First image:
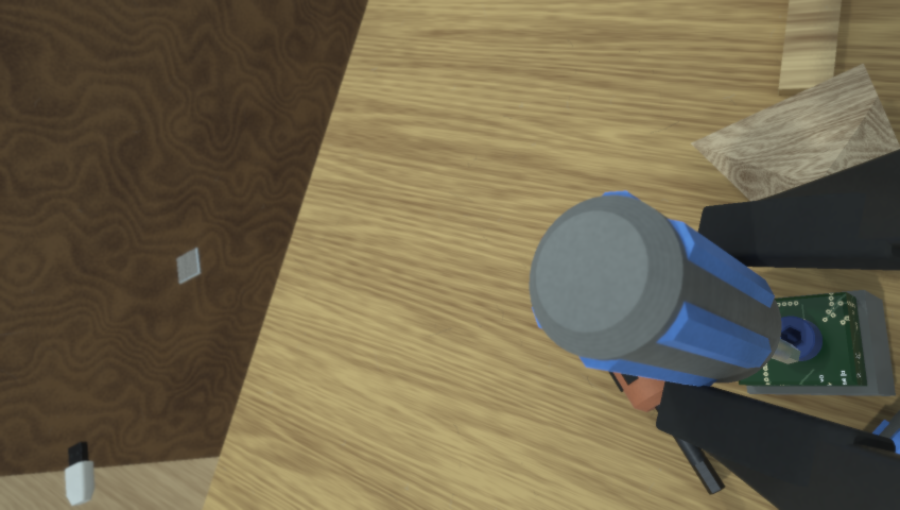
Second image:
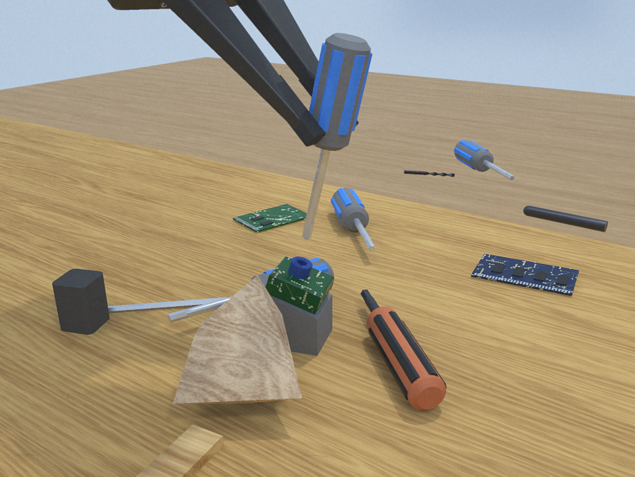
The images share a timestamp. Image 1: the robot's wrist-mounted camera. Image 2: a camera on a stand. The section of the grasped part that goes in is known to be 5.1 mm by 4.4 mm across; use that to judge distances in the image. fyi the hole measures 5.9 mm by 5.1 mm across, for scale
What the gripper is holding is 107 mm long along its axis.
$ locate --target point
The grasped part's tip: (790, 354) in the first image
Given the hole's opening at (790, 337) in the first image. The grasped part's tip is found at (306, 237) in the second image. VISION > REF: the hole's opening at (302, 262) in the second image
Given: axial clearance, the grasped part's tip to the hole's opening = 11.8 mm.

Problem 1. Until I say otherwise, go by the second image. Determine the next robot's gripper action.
Swing the grasped part's tail end 5° right, pivoting on its tip. Twist it 15° counterclockwise, as seen from its tail end. Move the grasped part 2.0 mm right and 5.8 mm to the near side. Then slide it straight in.
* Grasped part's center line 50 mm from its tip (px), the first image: (729, 328)
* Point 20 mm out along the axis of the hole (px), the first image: (764, 330)
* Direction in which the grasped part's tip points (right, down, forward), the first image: [0.64, 0.22, 0.73]
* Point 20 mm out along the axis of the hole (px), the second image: (312, 230)
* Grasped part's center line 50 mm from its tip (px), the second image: (325, 152)
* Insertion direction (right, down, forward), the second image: [-0.28, 0.84, 0.46]
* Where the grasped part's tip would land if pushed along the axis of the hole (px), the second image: (300, 256)
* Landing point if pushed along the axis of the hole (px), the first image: (804, 357)
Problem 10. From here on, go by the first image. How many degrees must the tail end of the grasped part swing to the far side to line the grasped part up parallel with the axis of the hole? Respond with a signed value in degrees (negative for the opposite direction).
4
